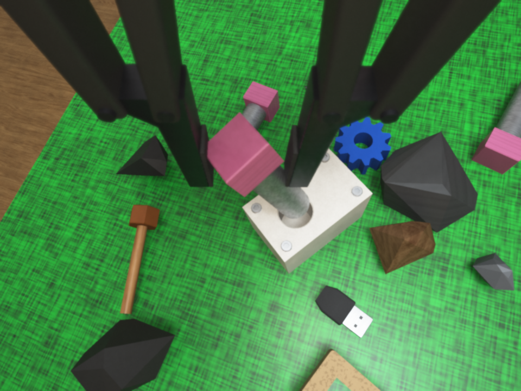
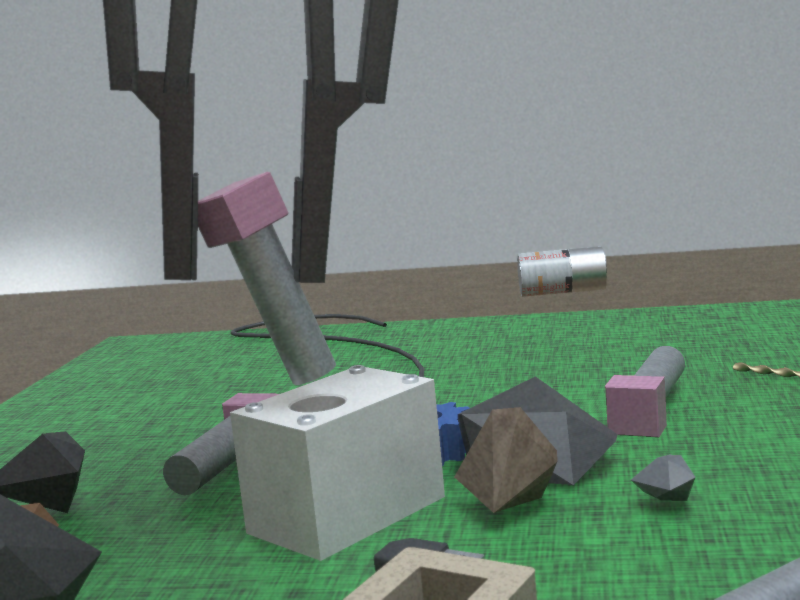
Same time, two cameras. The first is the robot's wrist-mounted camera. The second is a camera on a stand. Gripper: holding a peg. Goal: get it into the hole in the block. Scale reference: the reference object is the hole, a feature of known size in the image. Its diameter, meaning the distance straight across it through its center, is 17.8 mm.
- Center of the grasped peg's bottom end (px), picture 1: (294, 203)
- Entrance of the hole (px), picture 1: (295, 210)
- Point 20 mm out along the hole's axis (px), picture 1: (294, 197)
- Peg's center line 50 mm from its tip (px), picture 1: (250, 162)
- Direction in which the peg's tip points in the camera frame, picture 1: [0.42, 0.35, 0.84]
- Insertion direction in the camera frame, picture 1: [0.13, 0.36, 0.92]
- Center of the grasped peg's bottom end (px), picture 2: (314, 373)
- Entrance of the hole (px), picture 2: (317, 402)
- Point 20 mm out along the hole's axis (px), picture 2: (310, 342)
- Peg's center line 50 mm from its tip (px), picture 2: (248, 230)
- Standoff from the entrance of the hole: 9.6 mm
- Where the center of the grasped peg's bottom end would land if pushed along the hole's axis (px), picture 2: (317, 402)
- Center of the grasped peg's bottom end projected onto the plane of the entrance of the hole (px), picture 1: (295, 209)
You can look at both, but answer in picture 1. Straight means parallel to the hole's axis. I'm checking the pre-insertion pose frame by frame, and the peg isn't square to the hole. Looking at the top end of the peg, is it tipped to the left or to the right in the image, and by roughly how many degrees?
To the left, about 17°
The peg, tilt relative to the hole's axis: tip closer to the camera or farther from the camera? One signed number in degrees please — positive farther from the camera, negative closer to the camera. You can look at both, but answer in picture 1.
-2
